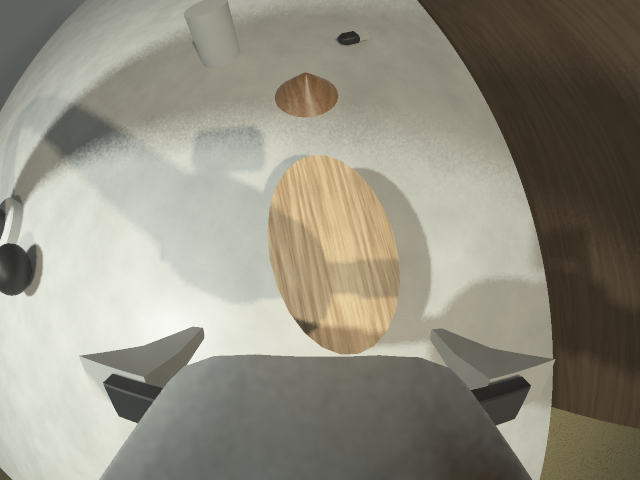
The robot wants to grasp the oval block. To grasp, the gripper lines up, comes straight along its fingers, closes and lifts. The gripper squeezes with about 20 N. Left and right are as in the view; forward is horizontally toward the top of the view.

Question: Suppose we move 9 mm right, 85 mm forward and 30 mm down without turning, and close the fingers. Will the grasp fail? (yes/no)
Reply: yes
